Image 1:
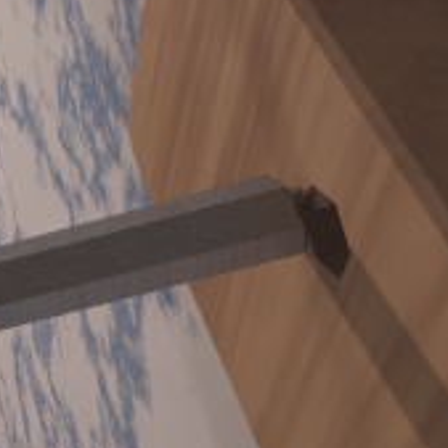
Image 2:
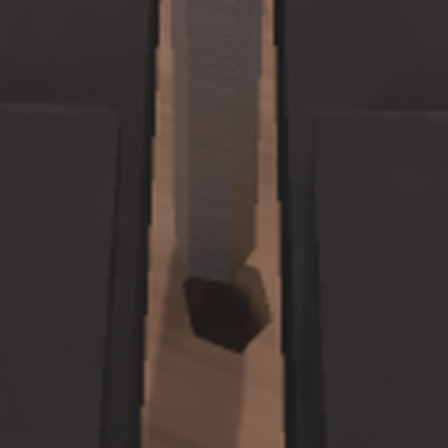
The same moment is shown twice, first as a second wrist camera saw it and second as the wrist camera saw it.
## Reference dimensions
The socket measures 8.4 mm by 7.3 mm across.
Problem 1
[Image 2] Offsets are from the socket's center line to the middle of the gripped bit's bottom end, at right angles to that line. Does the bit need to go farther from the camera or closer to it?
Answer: Closer to the camera, by 3.8 mm.
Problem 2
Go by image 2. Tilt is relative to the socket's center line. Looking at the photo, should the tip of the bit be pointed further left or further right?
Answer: It should be pointed further left.
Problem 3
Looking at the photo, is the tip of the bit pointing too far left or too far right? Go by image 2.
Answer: It's pointing too far right.
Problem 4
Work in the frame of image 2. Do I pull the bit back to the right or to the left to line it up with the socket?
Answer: right
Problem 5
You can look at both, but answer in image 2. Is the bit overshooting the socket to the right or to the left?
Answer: left
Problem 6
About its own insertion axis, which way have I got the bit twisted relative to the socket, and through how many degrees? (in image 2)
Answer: Counterclockwise, through 6 degrees.
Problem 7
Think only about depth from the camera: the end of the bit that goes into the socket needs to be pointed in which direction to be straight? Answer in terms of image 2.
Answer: Toward the camera
